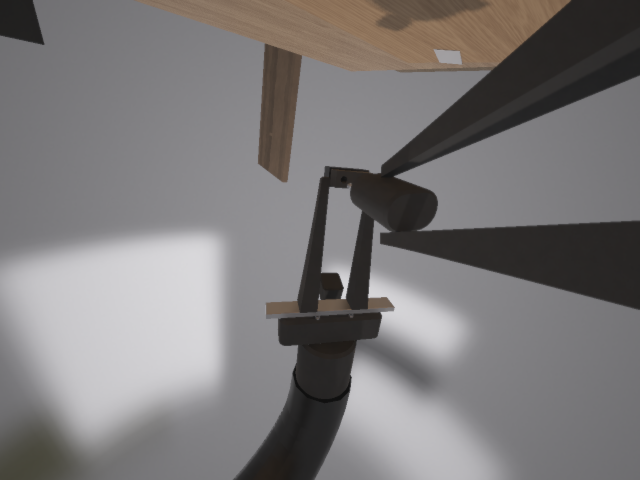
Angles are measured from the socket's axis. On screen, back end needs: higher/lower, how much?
Higher, 4.1°

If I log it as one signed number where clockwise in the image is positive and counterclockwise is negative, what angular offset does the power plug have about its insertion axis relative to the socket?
-6.3°

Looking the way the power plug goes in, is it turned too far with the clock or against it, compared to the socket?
Against it

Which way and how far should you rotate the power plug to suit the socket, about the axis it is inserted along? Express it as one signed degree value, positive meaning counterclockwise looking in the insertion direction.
-6.3°

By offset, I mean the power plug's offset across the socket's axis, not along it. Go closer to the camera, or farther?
Closer.

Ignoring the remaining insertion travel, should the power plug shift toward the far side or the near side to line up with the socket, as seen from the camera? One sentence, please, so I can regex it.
It should shift toward the near side.

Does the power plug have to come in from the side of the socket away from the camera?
Yes

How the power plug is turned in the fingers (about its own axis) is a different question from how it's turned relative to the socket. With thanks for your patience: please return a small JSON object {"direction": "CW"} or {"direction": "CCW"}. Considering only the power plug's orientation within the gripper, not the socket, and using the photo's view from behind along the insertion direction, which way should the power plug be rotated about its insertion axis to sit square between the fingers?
{"direction": "CW"}

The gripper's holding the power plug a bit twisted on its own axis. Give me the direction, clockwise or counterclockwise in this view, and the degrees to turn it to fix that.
Clockwise, 7.8°

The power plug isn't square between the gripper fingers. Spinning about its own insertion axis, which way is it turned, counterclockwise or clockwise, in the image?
counterclockwise

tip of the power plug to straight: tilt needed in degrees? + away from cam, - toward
+4.9°

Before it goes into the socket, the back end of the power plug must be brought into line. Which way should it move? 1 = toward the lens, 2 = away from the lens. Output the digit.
1

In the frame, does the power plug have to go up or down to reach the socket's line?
It has to go up in the frame.

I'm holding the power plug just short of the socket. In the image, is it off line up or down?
down
